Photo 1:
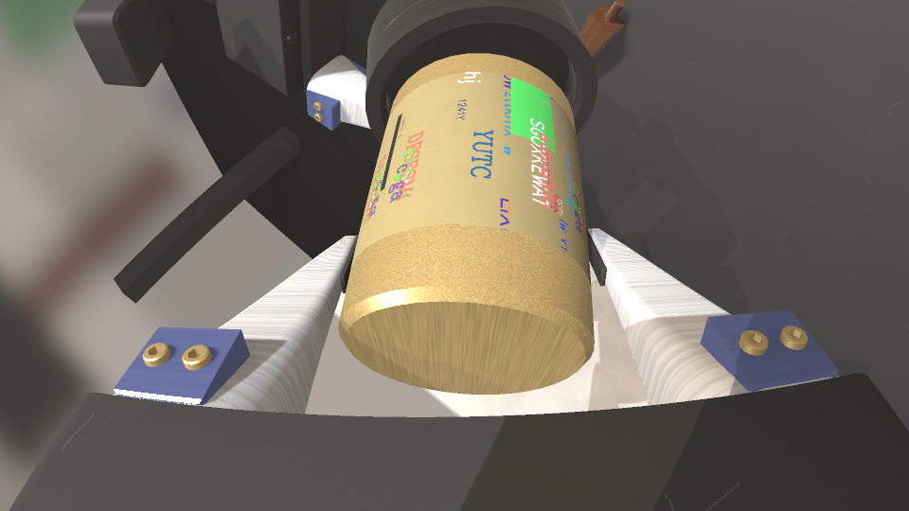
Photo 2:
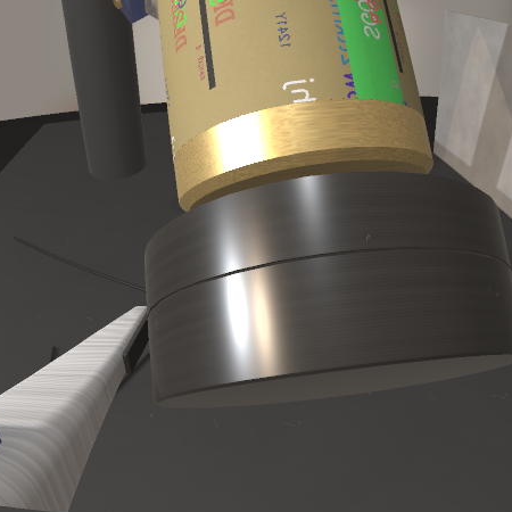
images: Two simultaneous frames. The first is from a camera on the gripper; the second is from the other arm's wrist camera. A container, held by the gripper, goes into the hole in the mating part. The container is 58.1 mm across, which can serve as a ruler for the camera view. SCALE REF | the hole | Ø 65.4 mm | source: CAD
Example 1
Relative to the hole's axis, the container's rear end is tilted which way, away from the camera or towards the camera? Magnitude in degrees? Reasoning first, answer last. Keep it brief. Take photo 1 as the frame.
If it were straight, the container would be seen about 46° from end-on
It's seen about 41° from end-on
Its rear end leans 46 - 41 = 5° towards the camera, so its leading end points away from the camera
Final answer: 5 deg towards
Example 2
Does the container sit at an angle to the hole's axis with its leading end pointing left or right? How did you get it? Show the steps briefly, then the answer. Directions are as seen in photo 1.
Leading end at [482, 126]
50 mm back along its center line: [472, 257]
If it were straight, that would be at [506, 264]
The difference has a component of 31.8 px left
At about 3.9 px/mm, that's 31.8 / 3.9 = 8.2 mm
Its rear end leans asin(8.2 / 50) = 9° that way, so its leading end points right
Final answer: Right
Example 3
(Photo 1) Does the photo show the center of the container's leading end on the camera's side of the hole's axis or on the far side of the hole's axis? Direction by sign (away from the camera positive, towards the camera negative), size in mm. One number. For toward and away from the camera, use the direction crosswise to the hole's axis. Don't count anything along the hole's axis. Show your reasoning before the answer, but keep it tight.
Photo 1: leading end at [482, 126], hole at [483, 105]
Photo 2: leading end at [308, 195], hole at [323, 248]
Let g be the gap along the axis, d the offset away from photo 1's camera, and s the offset to the right in photo 1
s ≈ -1.9 mm
In photo 1 it looks 6.3 mm out along the axis: 0.69 g + 0.72 d + 0.01 s = 6.3
In photo 2 it looks 12.3 mm out along the axis: 0.95 g - 0.11 d - 0.28 s = 12.3
Solving: g = 12.1 mm, d = -2.8 mm
Final answer: -2.8
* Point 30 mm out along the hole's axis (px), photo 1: [497, 173]
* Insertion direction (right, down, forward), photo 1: [-0.10, -0.87, 0.49]
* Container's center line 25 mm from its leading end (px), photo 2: [291, 94]
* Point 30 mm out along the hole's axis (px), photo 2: [307, 131]
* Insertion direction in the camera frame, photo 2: [0.12, 0.97, -0.20]
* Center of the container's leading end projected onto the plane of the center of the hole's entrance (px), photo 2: [314, 245]
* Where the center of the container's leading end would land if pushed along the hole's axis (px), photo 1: [477, 101]
